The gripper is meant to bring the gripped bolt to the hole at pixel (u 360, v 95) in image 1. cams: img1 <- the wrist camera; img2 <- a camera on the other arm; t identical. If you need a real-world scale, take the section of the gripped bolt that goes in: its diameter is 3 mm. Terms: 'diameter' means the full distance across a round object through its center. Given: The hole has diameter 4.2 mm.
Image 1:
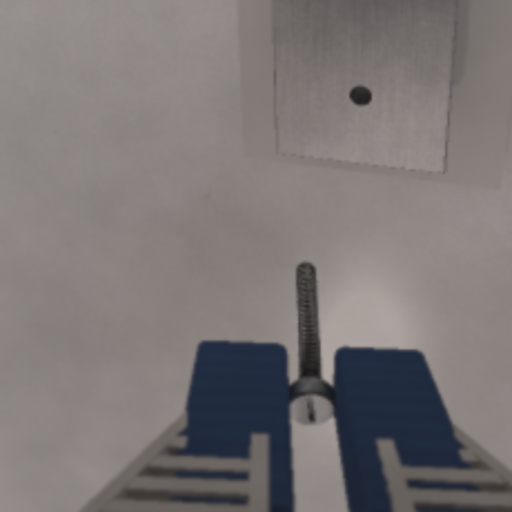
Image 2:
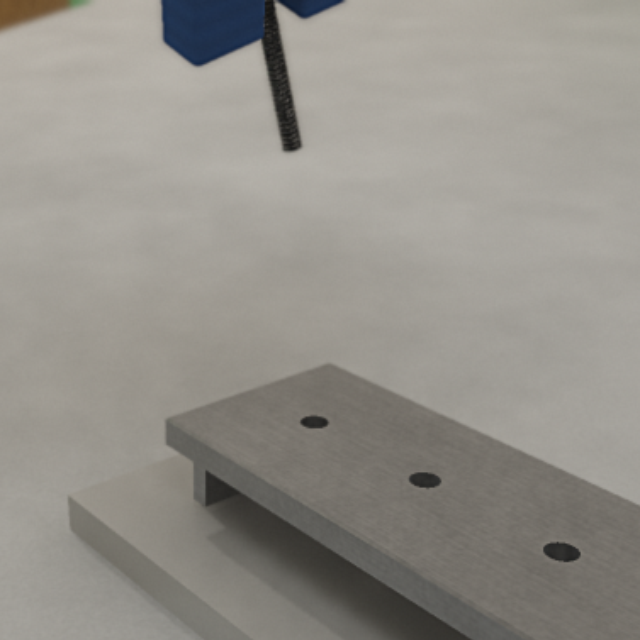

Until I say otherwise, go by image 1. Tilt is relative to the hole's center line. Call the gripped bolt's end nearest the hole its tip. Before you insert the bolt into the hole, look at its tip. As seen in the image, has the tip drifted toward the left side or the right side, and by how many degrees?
The left side, 14 degrees
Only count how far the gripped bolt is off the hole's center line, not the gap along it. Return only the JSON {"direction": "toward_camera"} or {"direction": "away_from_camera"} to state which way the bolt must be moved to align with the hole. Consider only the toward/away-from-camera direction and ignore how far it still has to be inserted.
{"direction": "toward_camera"}
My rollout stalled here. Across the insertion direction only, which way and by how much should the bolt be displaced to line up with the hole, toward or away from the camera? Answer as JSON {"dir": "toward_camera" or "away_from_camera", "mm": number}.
{"dir": "toward_camera", "mm": 9.0}
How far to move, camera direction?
9.0 mm toward the camera.
